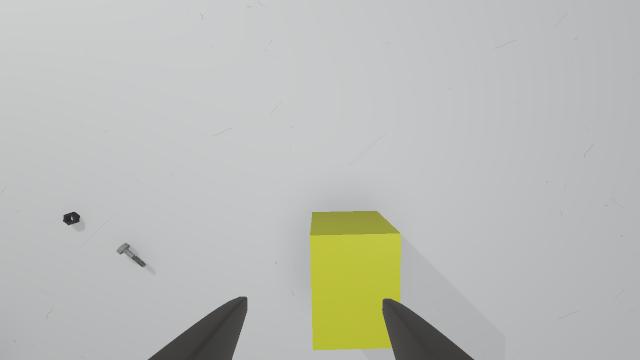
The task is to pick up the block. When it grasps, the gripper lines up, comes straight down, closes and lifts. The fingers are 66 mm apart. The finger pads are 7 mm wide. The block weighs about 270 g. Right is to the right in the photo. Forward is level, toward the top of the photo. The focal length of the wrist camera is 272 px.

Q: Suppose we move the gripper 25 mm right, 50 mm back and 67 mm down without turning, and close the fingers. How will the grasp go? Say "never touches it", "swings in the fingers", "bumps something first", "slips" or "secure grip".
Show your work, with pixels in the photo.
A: Open fingertips: [305, 318] and [393, 319]
Their height above the table: 40 mm
Way in: clear.
The fingers overlap it by 29 mm from their tips.
Width at the pads: 56 mm
Once gripped, the pads press on it head-on.
Weight: about 270 g
Center of mass: [349, 269], 37 mm horizontally from the middle of where it's gripped
The pads can hold that.
Answer: secure grip

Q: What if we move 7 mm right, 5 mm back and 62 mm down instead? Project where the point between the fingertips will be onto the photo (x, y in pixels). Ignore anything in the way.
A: [326, 264]

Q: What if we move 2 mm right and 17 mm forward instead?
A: [318, 271]

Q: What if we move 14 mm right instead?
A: [343, 304]

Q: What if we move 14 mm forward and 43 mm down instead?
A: [315, 247]

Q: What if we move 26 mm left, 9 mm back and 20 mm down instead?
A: [269, 300]

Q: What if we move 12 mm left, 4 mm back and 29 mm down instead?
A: [295, 284]

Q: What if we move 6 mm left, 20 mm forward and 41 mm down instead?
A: [306, 239]

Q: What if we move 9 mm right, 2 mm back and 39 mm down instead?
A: [329, 273]
